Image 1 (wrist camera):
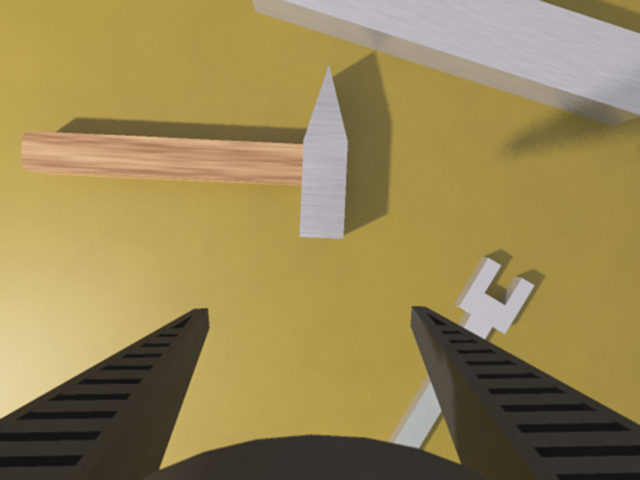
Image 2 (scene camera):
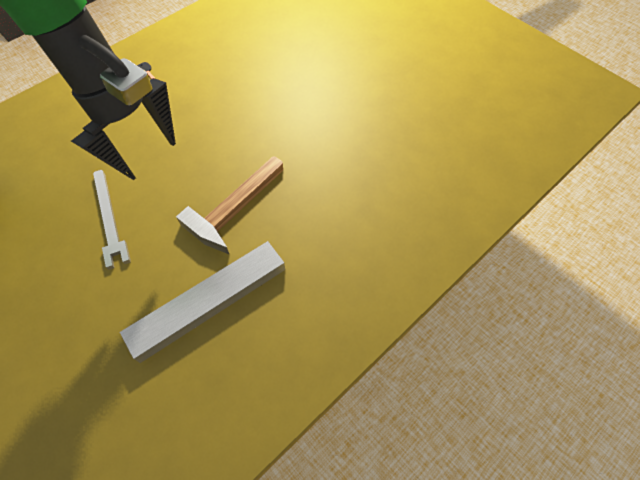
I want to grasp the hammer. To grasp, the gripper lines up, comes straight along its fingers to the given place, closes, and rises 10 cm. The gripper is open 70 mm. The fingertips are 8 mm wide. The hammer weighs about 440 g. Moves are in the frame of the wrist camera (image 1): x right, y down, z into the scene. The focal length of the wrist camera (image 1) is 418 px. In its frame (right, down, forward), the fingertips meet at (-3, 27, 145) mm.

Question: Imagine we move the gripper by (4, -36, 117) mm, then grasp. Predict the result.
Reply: It's held firmly, and lifts cleanly.

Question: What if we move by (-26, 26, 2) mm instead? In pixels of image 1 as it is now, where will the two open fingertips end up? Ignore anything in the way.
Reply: (137, 391) and (336, 388)

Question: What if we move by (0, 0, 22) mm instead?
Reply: (223, 307) and (399, 306)

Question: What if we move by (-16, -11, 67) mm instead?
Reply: (211, 271) and (350, 270)

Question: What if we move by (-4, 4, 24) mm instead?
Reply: (214, 317) and (388, 315)

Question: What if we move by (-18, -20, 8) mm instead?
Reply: (165, 259) and (357, 258)

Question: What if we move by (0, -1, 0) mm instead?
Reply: (209, 316) and (410, 314)

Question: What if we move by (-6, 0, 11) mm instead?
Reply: (200, 312) and (388, 310)

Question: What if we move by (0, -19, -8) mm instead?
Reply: (202, 264) and (416, 262)
